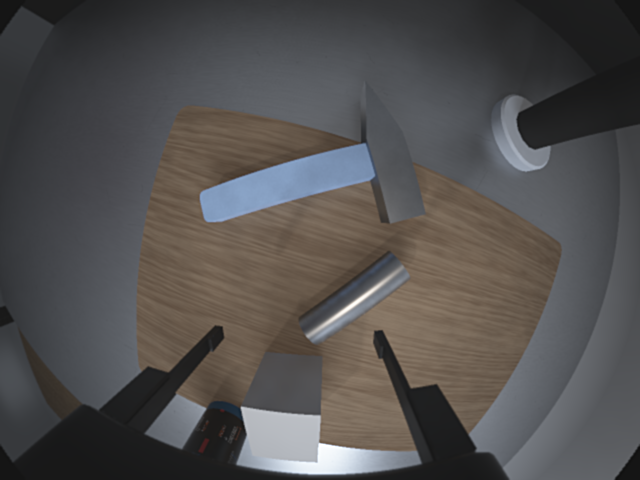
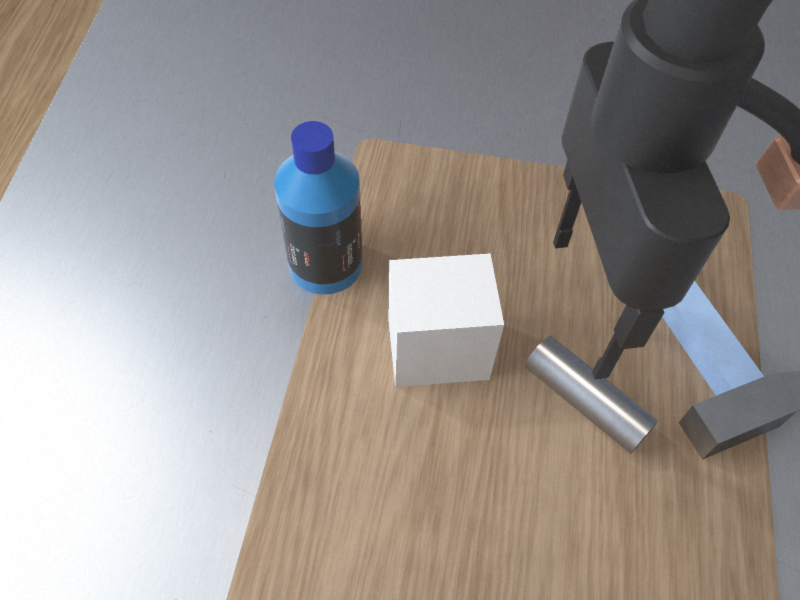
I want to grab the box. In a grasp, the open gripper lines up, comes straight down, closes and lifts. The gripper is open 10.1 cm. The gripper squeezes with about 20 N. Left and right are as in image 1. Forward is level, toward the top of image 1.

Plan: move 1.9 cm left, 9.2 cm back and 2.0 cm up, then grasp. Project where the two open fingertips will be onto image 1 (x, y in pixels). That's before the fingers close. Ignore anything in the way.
[214, 431] and [339, 444]

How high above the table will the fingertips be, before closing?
8.7 cm

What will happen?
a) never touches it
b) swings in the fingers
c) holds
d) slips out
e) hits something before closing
a

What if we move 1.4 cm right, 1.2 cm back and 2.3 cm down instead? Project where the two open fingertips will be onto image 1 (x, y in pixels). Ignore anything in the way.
[253, 334] and [384, 335]

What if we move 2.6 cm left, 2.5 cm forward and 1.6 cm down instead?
[198, 289] and [334, 294]

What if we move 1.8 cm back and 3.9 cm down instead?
[243, 330] and [363, 333]

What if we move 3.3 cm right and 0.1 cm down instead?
[270, 335] and [419, 332]

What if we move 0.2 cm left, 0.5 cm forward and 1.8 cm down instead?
[230, 315] and [367, 318]

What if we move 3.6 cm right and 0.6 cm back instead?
[275, 345] and [423, 340]

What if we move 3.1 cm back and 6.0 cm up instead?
[195, 423] and [386, 438]
